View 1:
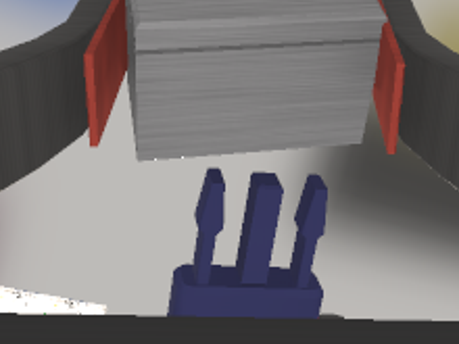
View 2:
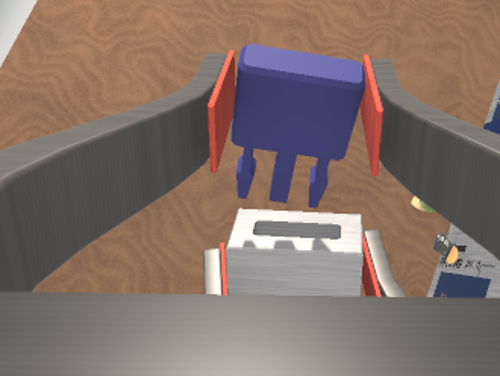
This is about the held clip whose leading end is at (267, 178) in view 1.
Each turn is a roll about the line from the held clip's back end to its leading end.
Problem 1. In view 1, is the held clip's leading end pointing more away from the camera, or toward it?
Toward
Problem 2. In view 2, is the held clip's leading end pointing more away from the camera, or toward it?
Away
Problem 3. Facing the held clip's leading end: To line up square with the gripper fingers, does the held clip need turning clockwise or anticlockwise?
Clockwise
